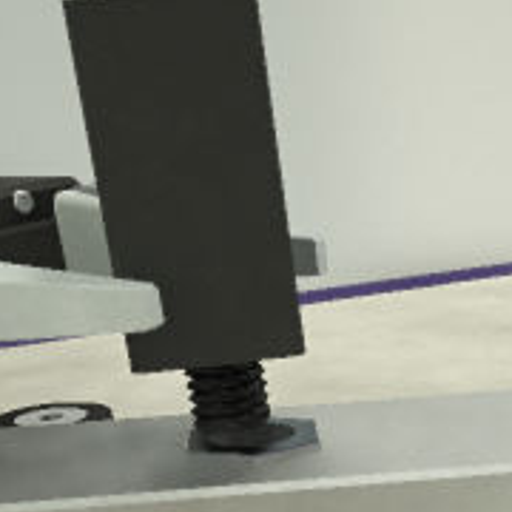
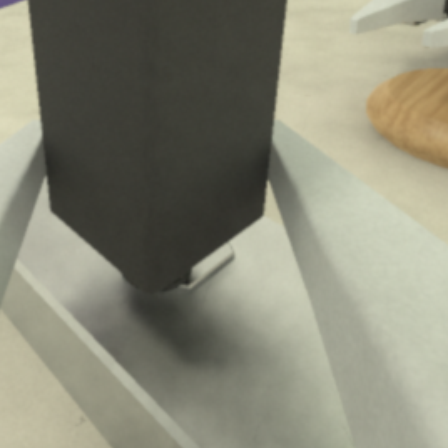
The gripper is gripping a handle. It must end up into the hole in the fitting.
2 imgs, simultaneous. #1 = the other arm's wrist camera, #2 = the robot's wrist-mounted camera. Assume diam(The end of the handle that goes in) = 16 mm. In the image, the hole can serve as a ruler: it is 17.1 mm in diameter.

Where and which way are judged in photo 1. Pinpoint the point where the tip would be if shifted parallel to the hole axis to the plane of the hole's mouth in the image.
[233, 424]
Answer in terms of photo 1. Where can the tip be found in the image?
[232, 422]
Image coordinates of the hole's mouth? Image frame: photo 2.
[171, 240]
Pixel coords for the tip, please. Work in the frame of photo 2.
[156, 266]
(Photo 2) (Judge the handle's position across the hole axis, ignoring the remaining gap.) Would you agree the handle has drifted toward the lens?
Yes
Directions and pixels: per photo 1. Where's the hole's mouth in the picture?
[252, 434]
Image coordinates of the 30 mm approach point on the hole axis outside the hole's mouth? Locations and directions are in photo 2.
[166, 127]
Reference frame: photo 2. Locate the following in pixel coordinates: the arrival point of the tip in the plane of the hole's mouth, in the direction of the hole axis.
[156, 268]
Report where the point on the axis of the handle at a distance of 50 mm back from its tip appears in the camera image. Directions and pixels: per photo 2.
[156, 46]
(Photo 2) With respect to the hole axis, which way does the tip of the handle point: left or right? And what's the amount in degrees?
left, 3°
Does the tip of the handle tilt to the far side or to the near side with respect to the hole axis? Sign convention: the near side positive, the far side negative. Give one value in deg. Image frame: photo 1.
-1
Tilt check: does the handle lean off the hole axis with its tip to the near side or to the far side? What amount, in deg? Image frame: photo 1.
far side, 1°
